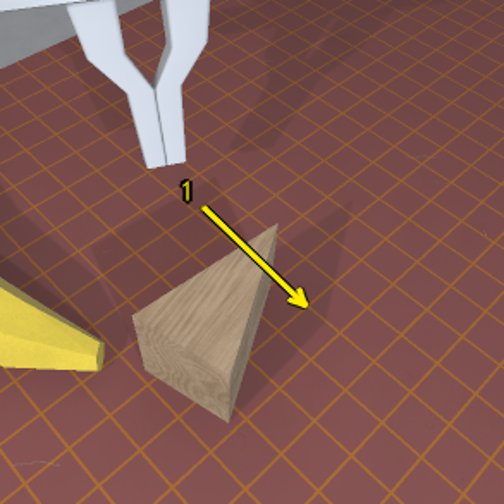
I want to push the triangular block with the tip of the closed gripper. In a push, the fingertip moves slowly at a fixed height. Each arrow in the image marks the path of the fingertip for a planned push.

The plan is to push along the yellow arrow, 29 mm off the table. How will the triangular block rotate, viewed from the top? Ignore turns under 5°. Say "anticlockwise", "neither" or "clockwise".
clockwise
